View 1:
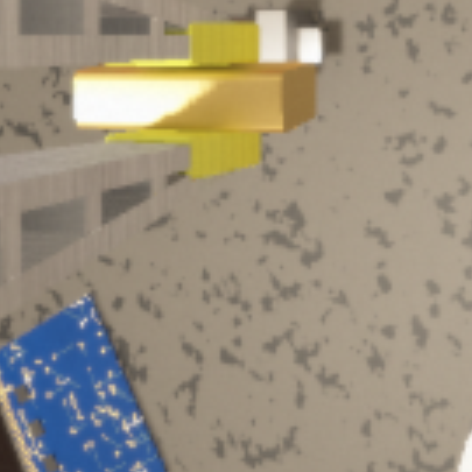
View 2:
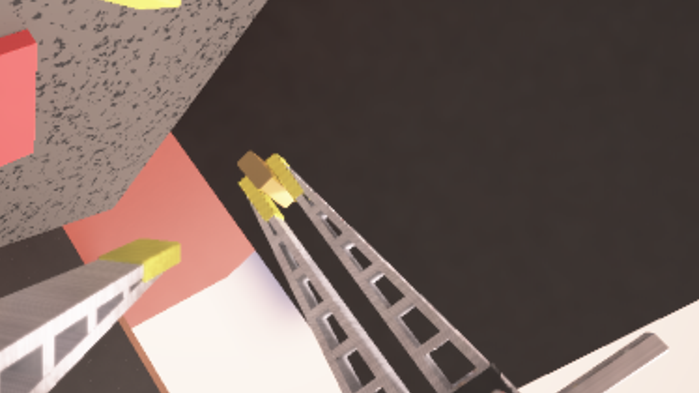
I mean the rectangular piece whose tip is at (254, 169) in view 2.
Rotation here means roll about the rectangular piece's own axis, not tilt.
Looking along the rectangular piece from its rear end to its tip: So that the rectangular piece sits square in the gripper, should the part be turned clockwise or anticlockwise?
Anticlockwise
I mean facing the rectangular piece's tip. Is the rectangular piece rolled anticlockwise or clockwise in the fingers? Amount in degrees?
Anticlockwise, 5°
